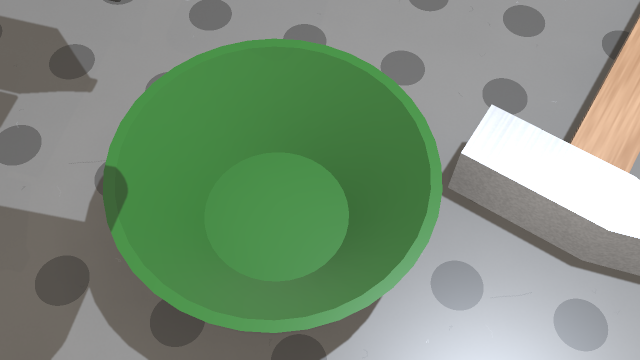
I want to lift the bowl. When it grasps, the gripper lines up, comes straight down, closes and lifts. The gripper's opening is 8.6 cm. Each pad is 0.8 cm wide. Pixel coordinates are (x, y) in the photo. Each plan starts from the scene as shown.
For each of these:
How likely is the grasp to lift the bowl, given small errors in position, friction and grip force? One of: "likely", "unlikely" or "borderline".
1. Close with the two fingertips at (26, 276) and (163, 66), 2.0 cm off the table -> unlikely
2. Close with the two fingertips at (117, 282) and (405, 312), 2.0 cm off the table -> unlikely
